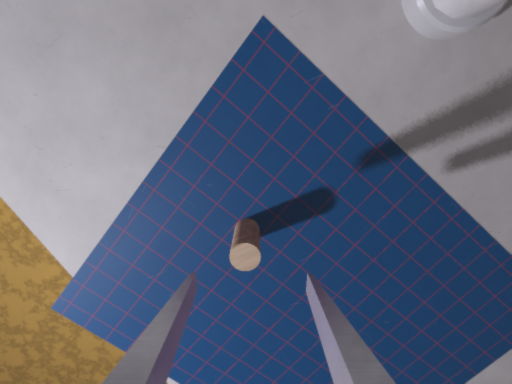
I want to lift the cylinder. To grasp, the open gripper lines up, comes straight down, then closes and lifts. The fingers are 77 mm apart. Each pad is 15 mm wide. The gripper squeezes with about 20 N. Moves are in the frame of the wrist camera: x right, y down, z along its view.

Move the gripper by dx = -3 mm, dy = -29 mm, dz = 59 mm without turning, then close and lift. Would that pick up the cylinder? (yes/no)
no

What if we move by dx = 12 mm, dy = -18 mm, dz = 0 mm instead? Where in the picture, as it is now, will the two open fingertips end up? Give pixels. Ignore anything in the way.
(213, 255) and (323, 256)

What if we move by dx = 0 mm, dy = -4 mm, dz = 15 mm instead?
(201, 268) and (302, 269)
